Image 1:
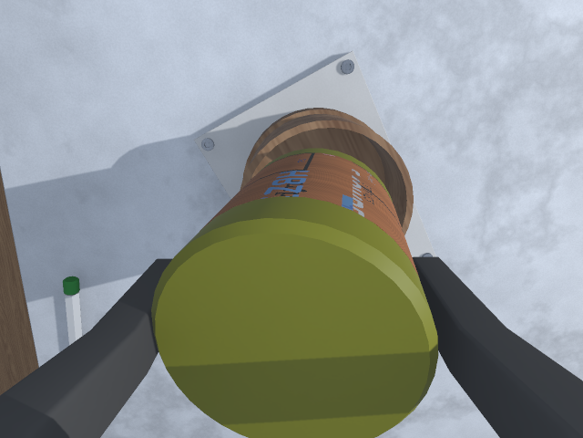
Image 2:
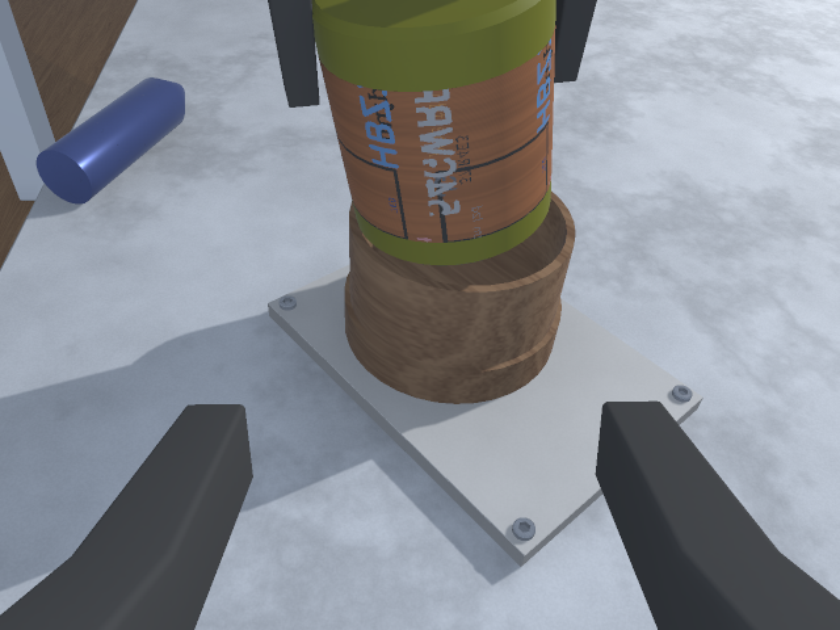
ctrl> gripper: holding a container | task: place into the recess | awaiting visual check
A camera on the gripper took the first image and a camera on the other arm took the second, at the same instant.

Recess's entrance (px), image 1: x=326, y=211
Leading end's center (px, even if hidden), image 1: x=316, y=223
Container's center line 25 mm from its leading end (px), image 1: x=309, y=253
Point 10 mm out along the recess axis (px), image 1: x=329, y=220
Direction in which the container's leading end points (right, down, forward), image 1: [0.15, -0.38, 0.91]
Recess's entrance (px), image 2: x=462, y=217
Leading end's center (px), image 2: x=452, y=203
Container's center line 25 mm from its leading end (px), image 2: x=445, y=135
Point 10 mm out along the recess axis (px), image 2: x=465, y=191
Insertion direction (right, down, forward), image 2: [-0.06, 0.73, 0.68]
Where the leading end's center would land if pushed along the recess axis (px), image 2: x=450, y=222
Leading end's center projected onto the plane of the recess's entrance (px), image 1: x=314, y=216
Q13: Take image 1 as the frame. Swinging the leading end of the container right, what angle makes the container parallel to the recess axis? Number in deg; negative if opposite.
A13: -10.4
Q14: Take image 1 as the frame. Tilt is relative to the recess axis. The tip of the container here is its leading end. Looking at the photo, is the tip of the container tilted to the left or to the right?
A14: To the right.
